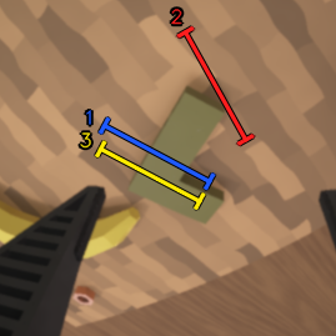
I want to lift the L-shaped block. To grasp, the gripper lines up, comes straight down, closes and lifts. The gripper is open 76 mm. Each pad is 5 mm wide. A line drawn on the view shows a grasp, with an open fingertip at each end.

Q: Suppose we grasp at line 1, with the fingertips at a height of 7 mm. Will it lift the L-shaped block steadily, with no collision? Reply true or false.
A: true
